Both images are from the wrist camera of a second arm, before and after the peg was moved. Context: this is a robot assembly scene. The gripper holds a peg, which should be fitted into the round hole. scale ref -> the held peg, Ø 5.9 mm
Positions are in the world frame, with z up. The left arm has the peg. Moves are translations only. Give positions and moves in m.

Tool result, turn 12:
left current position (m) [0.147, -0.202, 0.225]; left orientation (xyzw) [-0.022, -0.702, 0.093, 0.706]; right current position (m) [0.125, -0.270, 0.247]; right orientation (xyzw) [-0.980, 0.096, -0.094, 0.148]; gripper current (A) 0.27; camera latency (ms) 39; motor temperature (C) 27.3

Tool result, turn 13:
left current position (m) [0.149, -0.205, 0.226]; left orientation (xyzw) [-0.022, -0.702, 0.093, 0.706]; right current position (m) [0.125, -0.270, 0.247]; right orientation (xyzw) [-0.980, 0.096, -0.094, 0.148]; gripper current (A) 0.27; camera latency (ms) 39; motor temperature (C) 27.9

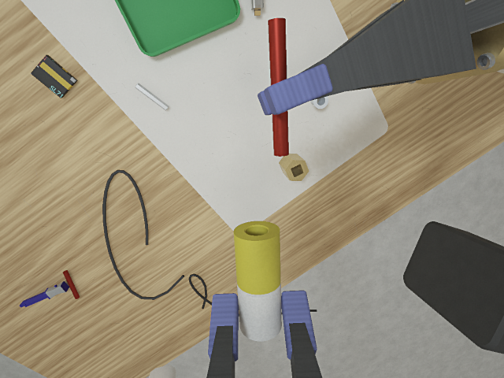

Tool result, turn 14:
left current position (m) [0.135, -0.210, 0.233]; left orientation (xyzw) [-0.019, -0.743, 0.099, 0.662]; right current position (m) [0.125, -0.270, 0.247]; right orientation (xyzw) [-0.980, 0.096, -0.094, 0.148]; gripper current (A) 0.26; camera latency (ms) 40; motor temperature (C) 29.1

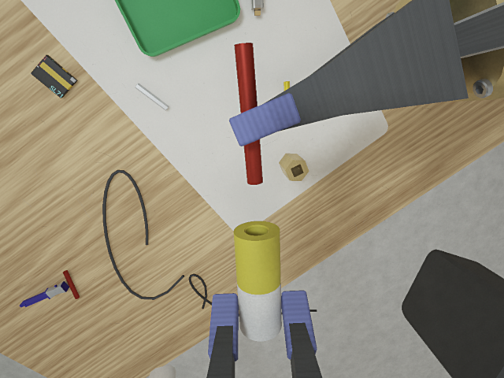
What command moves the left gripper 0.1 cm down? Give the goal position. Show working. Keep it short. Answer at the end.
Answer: Now at [0.135, -0.210, 0.233]
Move by [0.000, 0.000, -0.001]
x: 0.135 + 0.000 = 0.135
y: -0.210 + 0.000 = -0.210
z: 0.233 - 0.001 = 0.232
Answer: [0.135, -0.210, 0.232]
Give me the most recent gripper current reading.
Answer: 0.26 A
